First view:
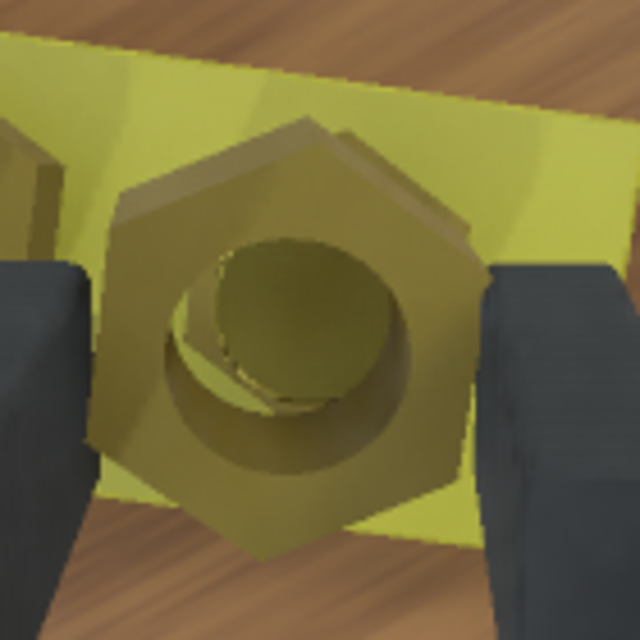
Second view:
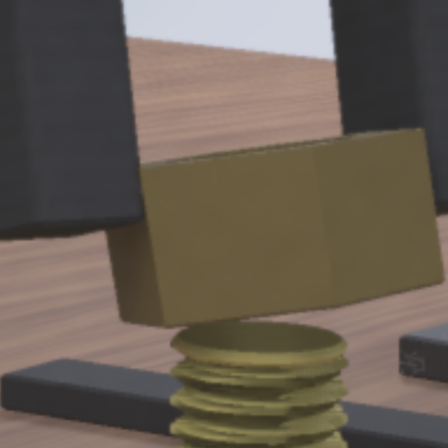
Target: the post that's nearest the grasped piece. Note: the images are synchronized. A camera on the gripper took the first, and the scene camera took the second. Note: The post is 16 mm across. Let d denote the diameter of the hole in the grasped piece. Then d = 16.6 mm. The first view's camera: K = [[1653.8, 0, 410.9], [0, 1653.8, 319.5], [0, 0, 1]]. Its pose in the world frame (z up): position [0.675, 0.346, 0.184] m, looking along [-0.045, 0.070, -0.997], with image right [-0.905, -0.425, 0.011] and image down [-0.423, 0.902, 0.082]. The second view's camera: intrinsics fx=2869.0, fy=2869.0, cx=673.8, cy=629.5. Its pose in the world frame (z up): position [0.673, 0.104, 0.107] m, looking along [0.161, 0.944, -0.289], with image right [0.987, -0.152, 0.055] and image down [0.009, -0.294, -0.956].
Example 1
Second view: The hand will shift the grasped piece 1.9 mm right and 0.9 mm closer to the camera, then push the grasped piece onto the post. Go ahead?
No. That move goes the wrong way. Swing the grasped piece's rear end 10 deg right and 6 deg closer to the camera, pivoting on its leading end. Shift the grasped piece 1.9 mm left and 0.9 mm closer to the camera. Then slide it straight on.
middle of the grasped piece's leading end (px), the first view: (281, 309)
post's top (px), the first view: (310, 307)
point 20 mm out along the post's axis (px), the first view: (295, 330)
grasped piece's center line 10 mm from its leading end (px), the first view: (286, 344)
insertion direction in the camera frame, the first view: [-0.01, -0.08, 1.00]
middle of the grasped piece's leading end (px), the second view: (282, 303)
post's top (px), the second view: (260, 336)
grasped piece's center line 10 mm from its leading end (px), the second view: (264, 190)
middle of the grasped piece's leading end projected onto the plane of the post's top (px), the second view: (281, 335)
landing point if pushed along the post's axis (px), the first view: (283, 306)
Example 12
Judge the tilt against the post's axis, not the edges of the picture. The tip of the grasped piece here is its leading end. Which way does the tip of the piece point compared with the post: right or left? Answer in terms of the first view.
Left
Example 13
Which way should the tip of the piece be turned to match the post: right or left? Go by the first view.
Right
